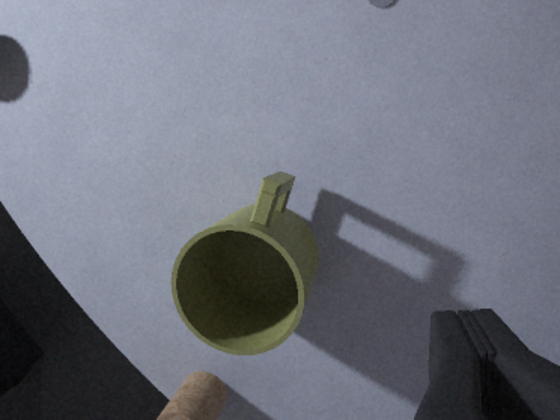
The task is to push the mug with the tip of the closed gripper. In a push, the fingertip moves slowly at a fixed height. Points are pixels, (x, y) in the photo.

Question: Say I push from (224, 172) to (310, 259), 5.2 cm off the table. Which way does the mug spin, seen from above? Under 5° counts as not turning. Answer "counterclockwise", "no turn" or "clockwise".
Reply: clockwise
